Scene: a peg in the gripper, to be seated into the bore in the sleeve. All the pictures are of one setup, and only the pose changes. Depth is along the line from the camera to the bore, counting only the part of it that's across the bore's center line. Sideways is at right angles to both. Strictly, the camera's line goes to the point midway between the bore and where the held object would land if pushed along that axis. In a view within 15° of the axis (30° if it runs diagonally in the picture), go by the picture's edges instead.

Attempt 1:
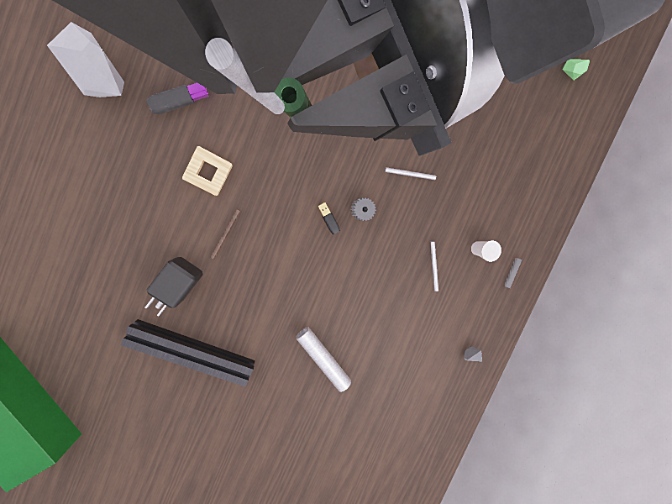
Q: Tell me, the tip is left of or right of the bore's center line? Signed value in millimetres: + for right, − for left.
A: -2.5

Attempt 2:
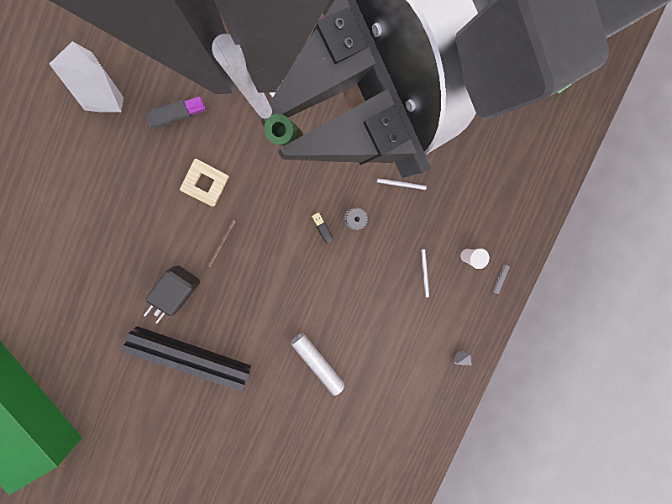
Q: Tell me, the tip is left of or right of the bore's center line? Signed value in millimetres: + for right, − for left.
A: -1.0

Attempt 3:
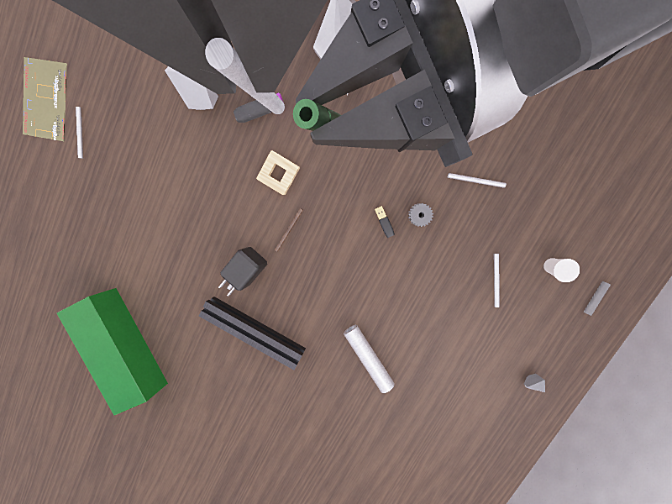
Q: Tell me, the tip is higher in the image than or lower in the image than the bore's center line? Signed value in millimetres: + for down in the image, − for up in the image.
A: 0.9

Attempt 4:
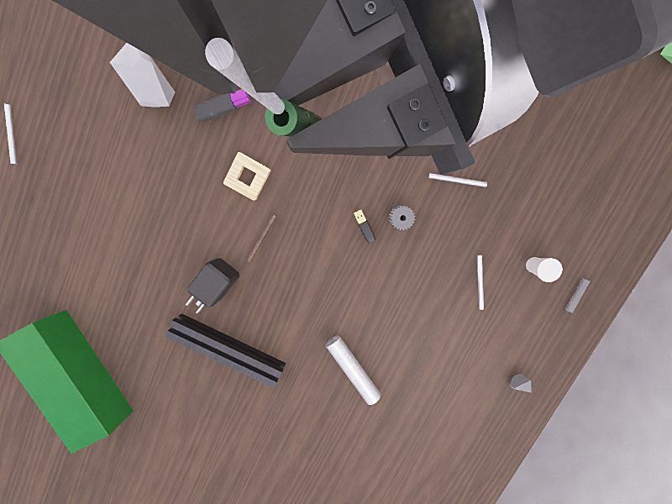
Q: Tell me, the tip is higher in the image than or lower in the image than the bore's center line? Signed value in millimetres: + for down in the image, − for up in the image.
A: -3.0

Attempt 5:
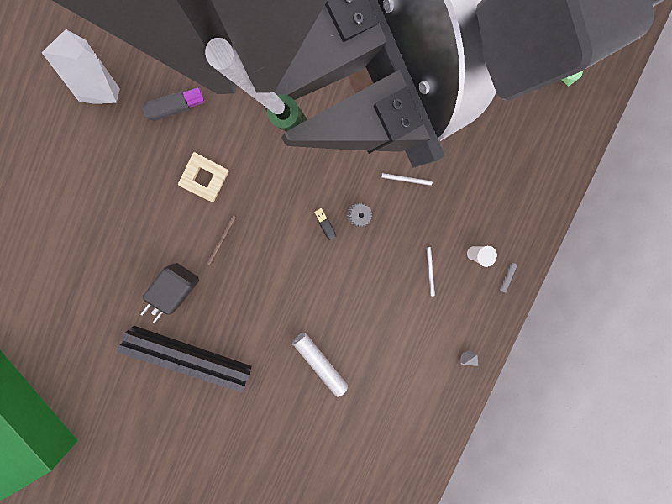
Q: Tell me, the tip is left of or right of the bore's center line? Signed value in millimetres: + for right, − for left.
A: 0.0

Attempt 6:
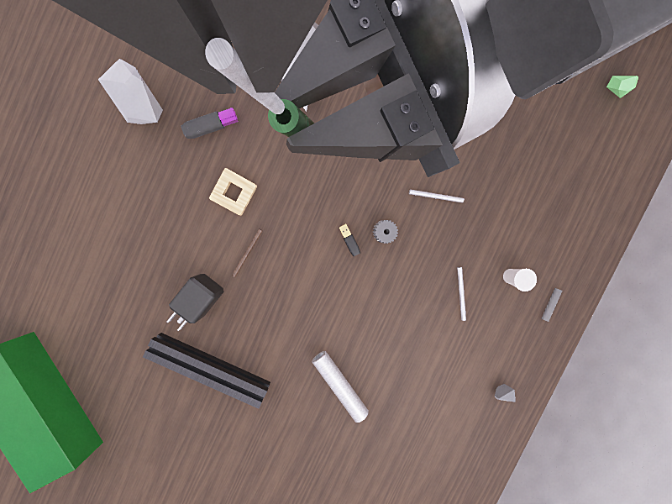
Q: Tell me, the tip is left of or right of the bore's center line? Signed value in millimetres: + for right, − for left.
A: 0.7

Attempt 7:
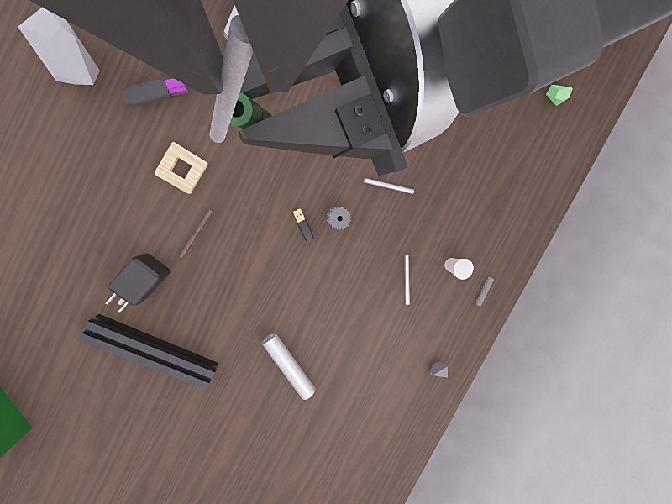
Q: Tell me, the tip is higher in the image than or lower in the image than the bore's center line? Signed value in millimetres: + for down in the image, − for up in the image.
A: 10.7

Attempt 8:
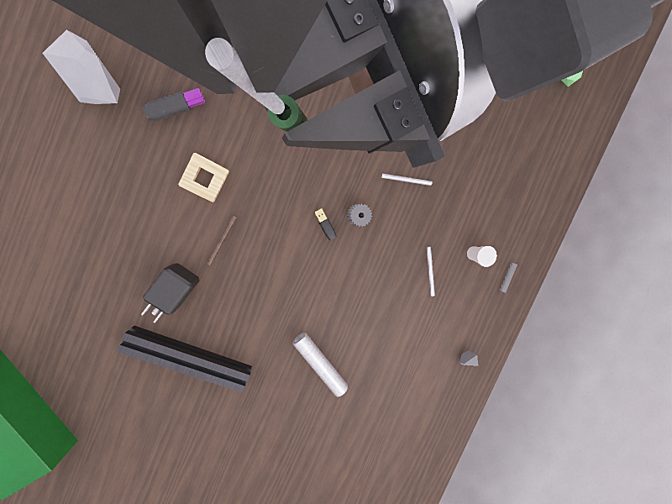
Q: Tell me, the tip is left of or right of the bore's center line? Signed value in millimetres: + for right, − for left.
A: -0.1
